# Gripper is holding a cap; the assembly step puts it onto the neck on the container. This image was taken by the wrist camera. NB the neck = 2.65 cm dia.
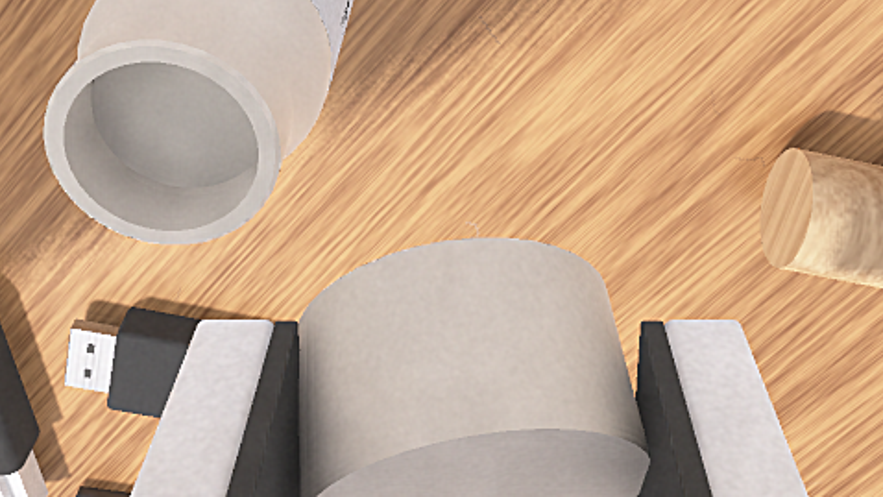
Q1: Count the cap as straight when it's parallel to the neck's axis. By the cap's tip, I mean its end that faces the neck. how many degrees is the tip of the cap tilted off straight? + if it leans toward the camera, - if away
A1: +21°
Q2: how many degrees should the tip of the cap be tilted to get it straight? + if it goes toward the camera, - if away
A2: -21°
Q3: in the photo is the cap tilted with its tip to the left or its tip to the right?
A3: left
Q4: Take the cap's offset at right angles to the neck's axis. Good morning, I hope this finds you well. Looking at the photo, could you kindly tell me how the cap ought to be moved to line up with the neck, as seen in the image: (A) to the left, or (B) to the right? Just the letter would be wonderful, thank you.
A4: A
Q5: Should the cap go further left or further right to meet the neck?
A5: left
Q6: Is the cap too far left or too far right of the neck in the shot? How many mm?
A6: Right, 34 mm
